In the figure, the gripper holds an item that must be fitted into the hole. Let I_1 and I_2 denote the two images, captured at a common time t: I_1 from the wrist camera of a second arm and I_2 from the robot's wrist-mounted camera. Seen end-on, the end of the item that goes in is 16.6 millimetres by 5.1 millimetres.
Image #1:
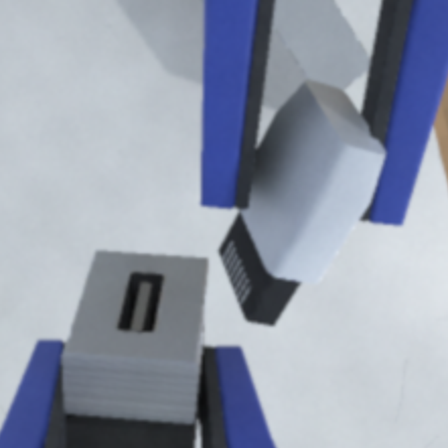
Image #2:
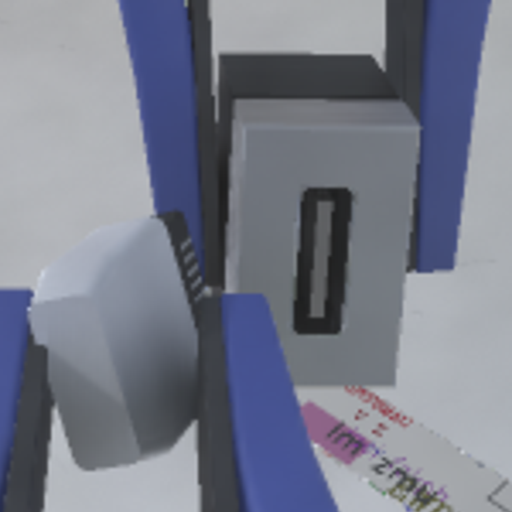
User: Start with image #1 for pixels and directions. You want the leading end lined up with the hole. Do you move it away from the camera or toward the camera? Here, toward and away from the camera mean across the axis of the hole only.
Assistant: toward
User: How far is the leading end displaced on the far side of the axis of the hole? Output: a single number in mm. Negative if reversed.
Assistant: 1.5
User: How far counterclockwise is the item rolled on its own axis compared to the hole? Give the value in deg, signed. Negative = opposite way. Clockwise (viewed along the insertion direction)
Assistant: 19
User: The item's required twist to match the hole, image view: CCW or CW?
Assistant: CW
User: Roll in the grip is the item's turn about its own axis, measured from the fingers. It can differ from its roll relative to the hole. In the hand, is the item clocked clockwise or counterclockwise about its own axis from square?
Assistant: counterclockwise
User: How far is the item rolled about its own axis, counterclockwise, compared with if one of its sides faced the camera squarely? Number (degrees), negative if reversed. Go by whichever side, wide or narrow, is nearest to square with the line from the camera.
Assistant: 33
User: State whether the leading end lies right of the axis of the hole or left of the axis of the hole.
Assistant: right
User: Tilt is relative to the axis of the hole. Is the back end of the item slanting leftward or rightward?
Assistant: It slants rightward.
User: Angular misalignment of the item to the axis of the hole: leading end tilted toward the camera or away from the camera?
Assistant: away
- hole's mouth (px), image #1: [141, 301]
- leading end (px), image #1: [244, 287]
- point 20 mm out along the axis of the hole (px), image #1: [144, 175]
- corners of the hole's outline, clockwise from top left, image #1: [130, 271], [164, 274], [154, 333], [116, 330]
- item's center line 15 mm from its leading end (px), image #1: [292, 205]
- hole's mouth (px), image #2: [322, 262]
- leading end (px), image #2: [182, 287]
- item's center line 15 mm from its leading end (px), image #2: [136, 333]
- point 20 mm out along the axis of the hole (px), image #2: [351, 339]
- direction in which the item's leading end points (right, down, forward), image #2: [0.34, -0.33, 0.88]
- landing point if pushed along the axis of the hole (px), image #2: [181, 279]
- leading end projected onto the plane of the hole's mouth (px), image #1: [243, 301]
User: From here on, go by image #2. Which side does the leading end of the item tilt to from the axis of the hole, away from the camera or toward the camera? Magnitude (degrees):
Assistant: away, 10°
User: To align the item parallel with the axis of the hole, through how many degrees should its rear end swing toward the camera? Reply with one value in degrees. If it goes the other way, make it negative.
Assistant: -10
